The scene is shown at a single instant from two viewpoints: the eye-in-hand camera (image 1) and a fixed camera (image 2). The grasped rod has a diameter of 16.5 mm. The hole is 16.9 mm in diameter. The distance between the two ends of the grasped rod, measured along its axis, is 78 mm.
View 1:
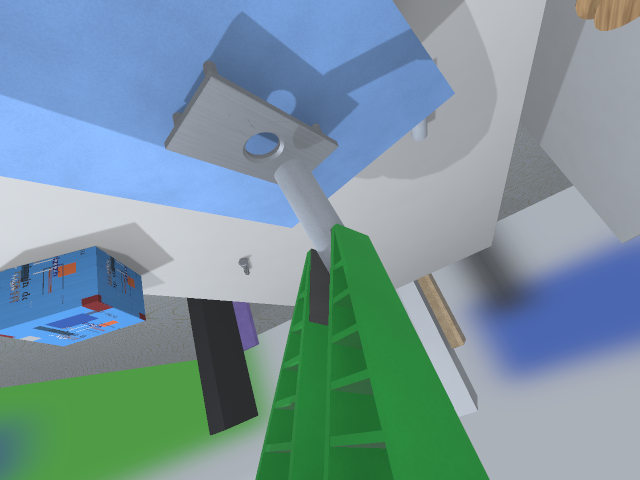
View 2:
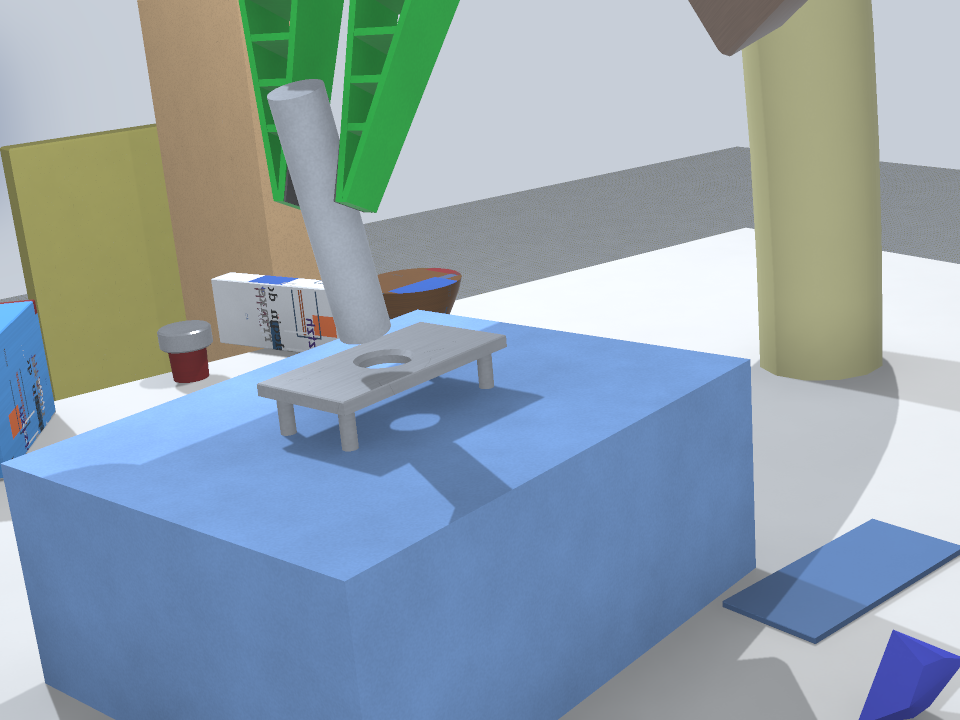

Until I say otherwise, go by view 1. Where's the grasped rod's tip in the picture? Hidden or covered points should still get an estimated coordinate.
x=289, y=169
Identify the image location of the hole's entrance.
x=263, y=148
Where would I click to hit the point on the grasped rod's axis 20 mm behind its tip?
x=309, y=203
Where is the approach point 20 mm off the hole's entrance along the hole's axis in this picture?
x=275, y=181
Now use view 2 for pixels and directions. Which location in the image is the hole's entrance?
x=384, y=358
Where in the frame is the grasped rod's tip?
x=365, y=331
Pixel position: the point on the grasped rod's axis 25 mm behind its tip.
x=344, y=258
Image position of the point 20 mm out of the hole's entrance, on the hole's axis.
x=377, y=297
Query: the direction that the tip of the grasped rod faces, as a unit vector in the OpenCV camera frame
[0.21, 0.86, 0.47]
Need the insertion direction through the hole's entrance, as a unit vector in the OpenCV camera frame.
[0.08, 0.95, 0.30]
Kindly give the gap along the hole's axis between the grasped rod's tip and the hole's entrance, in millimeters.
12.1
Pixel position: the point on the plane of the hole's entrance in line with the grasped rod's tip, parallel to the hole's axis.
x=369, y=368
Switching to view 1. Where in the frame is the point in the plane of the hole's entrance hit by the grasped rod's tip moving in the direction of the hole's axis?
x=282, y=150
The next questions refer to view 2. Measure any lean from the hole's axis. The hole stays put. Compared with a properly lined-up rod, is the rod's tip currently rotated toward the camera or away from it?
The tip is rotated 10° away from the camera.
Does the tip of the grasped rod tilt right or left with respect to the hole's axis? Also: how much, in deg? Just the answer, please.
9° right
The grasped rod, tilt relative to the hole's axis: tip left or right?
right
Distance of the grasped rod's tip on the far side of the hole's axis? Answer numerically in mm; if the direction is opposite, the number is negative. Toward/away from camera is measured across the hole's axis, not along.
-8.7
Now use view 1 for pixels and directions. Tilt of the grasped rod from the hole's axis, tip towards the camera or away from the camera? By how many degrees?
10° towards
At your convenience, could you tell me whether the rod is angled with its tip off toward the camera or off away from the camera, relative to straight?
Toward
